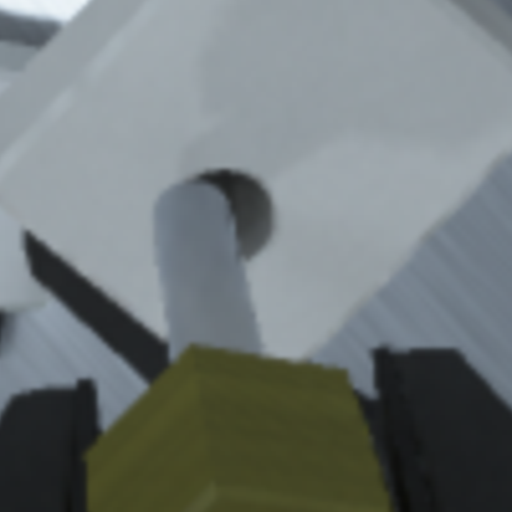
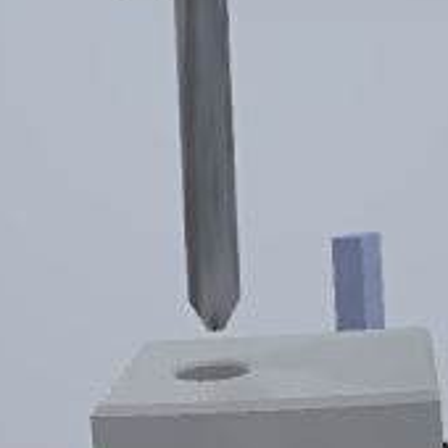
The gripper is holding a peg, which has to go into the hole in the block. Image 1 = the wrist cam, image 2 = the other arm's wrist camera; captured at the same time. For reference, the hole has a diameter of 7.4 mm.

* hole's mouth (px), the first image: [222, 221]
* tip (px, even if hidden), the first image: [188, 203]
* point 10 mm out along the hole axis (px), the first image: [228, 271]
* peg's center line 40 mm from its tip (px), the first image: [231, 434]
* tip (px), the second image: [215, 329]
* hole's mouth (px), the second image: [211, 370]
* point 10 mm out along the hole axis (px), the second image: [203, 273]
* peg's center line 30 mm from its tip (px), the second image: [202, 36]
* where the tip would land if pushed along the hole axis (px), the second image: [218, 361]
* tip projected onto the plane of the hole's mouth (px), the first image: [187, 186]
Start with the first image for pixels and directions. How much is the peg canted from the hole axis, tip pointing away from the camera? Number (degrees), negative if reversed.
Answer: 0.7
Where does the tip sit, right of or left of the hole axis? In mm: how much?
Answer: left, 2.2 mm
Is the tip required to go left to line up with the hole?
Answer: no
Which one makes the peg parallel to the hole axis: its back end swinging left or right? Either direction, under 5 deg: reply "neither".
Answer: neither
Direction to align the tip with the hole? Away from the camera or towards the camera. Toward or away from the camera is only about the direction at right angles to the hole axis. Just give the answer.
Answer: away
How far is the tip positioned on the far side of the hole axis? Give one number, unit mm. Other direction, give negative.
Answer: -2.8
